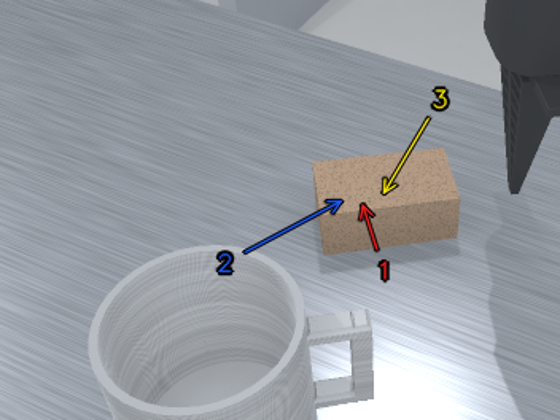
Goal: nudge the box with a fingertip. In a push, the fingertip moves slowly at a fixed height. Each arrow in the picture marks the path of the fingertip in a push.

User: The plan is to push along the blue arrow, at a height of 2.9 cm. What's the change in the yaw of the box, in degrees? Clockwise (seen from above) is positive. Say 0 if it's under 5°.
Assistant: 0
